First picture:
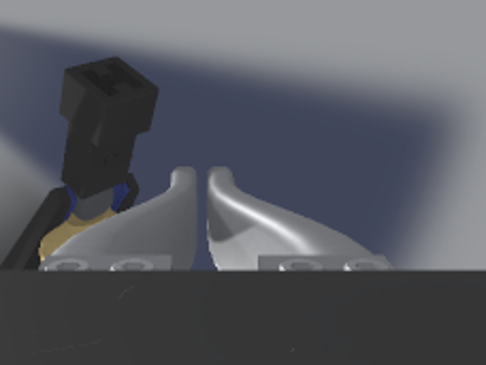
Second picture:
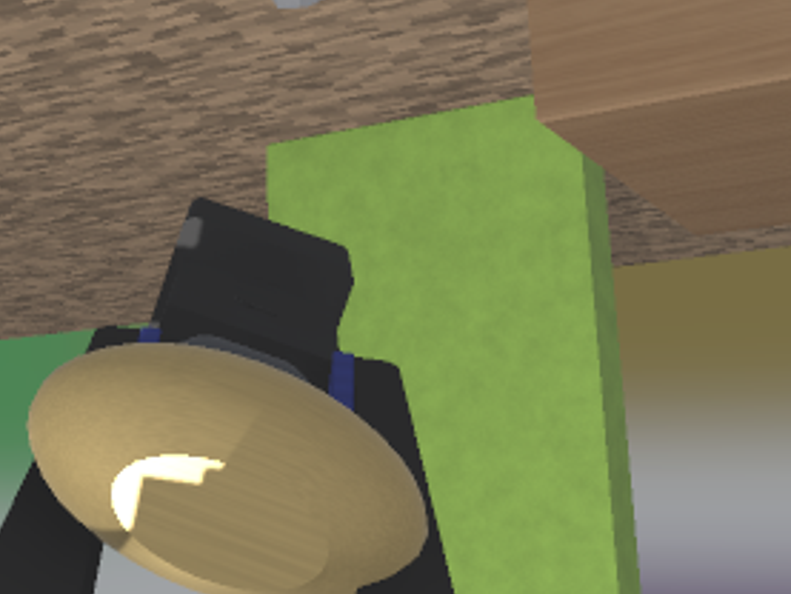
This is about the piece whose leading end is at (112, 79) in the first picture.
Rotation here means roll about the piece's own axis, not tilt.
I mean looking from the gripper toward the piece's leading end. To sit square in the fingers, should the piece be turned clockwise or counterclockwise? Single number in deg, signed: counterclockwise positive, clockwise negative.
13
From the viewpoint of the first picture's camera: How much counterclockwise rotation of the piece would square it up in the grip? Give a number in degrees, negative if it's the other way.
-13
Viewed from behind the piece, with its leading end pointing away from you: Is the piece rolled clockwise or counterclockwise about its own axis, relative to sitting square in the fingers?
clockwise
